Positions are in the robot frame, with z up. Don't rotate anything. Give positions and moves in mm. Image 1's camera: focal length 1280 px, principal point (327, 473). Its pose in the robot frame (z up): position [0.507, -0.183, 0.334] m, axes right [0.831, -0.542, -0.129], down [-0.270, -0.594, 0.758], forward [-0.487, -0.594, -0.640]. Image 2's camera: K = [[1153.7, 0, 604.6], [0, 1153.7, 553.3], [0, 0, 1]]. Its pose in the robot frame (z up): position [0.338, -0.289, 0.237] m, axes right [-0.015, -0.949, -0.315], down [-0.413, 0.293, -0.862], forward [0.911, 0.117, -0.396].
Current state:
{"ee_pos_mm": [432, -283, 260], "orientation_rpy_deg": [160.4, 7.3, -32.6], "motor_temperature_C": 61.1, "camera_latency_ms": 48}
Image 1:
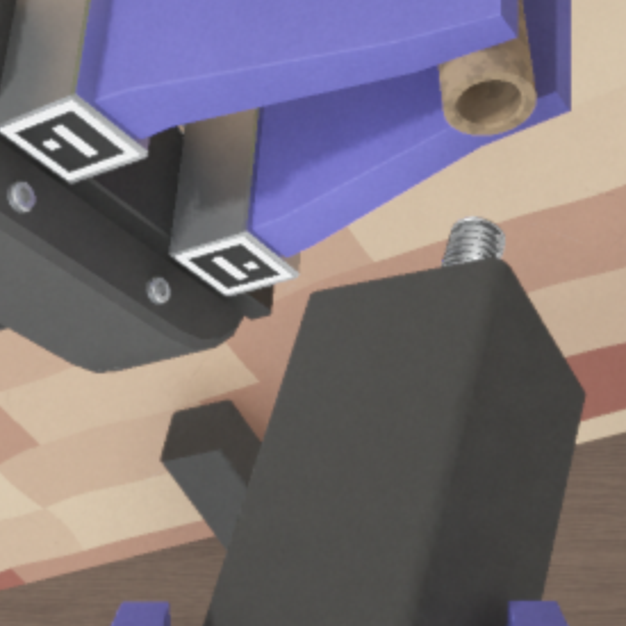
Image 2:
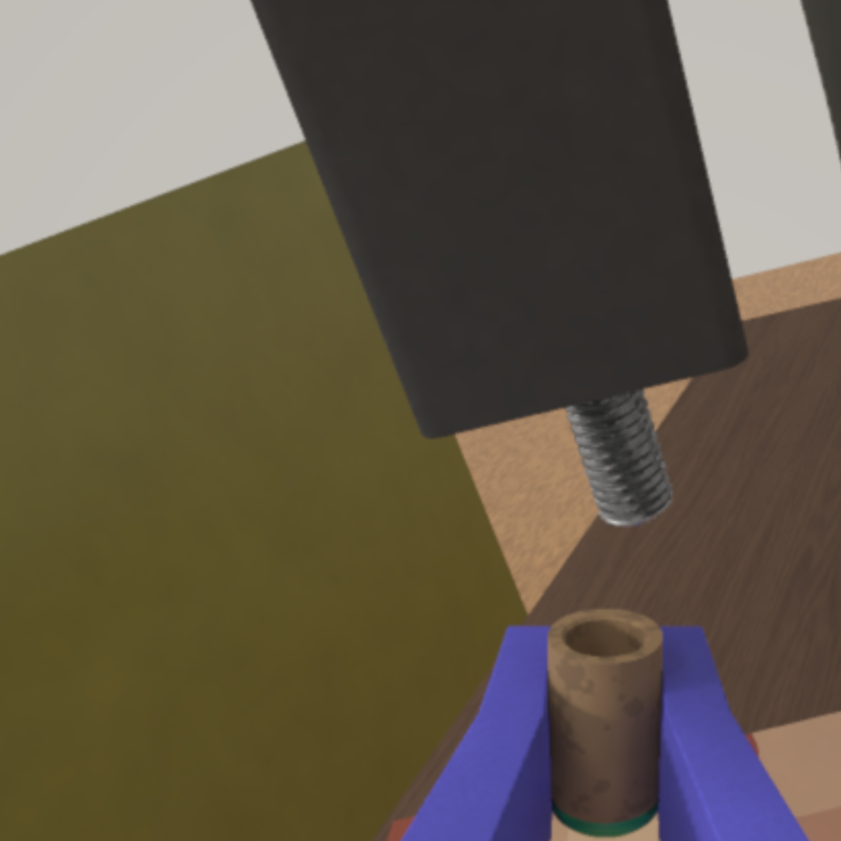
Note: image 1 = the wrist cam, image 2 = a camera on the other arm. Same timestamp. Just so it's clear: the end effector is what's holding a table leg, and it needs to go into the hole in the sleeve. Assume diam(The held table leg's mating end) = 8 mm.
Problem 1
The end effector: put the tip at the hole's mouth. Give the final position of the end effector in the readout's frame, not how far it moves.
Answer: [437, -274, 244]
